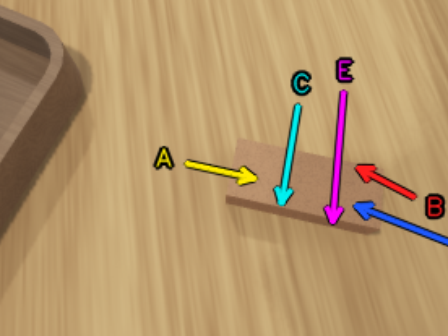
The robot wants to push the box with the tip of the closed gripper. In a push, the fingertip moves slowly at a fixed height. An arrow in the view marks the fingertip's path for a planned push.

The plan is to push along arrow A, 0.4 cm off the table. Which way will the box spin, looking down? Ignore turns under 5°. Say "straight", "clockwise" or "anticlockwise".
straight

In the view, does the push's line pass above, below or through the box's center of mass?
Through it

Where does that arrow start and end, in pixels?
From (187, 163) to (253, 178)
